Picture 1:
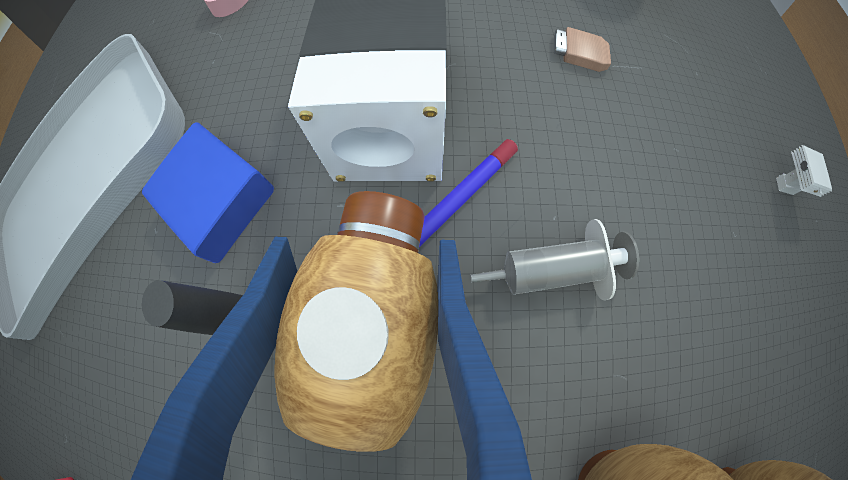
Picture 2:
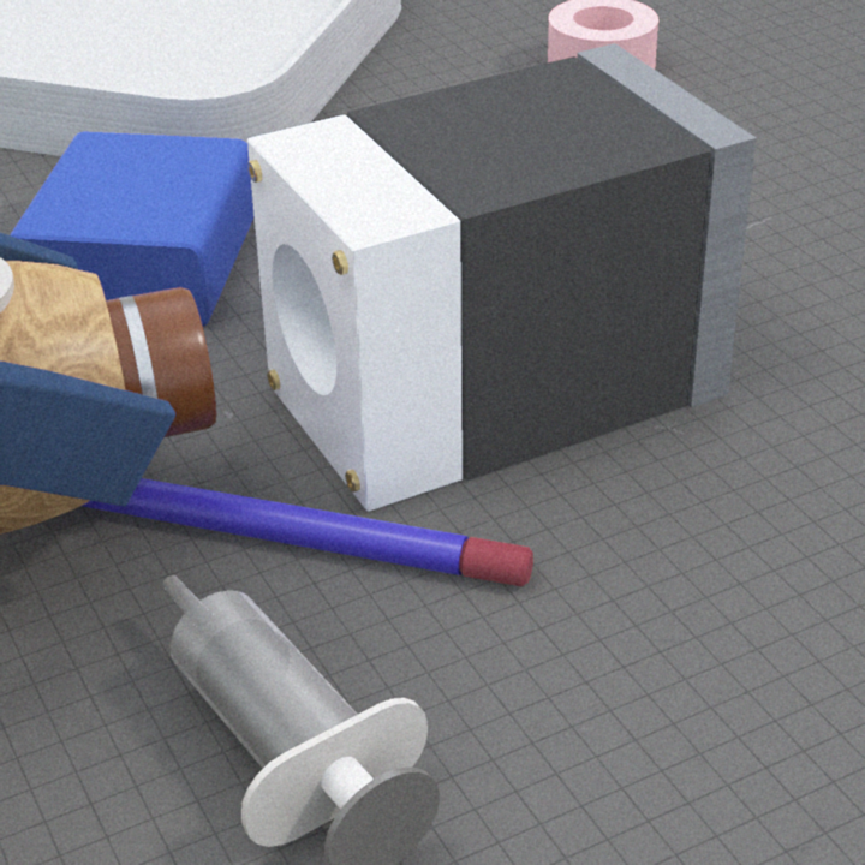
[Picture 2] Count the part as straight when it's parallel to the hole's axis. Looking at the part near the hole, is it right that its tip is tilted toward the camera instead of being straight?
Yes
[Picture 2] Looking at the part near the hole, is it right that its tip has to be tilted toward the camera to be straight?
No
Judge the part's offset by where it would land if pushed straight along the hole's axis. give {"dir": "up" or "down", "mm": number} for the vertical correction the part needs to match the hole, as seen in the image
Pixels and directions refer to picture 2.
{"dir": "up", "mm": 2}
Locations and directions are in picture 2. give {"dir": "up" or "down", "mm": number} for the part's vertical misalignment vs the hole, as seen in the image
{"dir": "down", "mm": 2}
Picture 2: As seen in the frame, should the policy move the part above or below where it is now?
Above
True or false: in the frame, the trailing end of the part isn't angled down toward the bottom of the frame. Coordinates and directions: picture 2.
True
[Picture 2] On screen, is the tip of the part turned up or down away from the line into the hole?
down
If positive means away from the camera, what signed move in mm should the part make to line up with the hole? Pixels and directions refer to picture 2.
+8 mm
